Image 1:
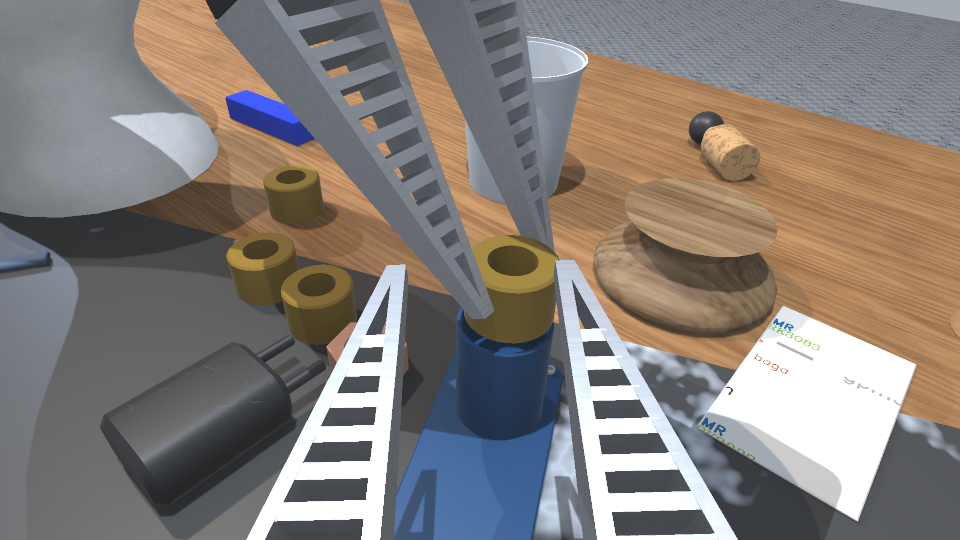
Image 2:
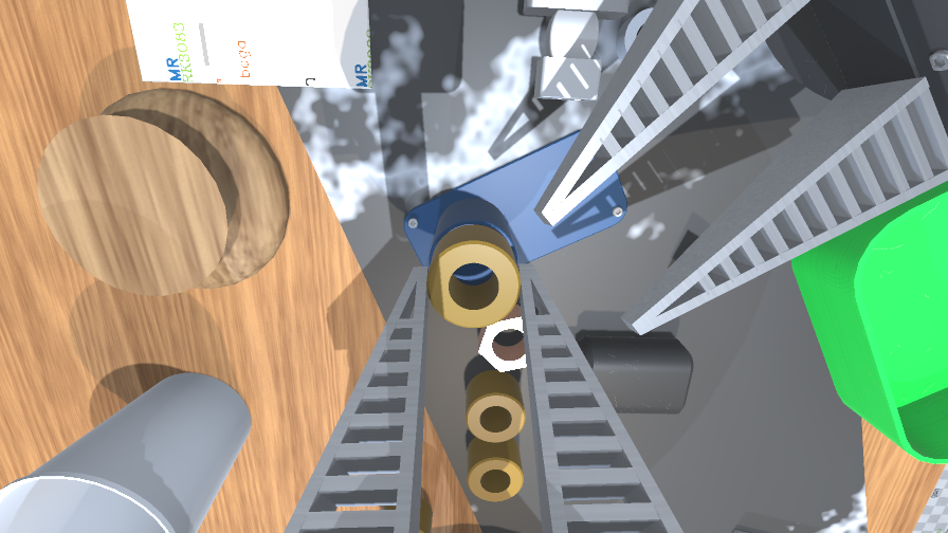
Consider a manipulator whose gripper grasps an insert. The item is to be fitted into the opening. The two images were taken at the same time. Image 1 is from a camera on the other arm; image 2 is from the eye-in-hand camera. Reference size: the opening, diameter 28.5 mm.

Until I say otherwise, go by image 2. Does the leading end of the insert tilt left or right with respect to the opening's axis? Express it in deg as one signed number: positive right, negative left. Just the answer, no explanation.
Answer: 0
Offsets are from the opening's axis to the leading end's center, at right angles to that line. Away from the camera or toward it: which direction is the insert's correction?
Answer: Away from the camera.
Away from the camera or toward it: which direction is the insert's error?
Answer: Toward the camera.
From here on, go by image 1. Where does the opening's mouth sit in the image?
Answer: [505, 320]
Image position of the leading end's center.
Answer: [508, 311]
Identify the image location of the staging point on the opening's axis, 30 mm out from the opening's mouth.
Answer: [511, 242]
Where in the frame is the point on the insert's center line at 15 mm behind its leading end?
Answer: [512, 273]
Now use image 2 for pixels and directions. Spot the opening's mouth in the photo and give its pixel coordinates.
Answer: [473, 263]
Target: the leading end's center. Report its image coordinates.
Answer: [473, 264]
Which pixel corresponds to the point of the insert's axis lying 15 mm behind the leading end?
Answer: [473, 281]
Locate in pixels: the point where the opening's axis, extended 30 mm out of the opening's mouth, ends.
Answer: [474, 298]
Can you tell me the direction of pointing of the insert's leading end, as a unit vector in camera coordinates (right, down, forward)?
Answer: [-0.01, -0.34, 0.94]
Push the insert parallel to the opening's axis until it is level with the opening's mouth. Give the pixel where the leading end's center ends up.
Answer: [473, 260]
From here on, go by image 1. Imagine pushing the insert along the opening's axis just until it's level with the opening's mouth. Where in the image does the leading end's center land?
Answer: [508, 322]
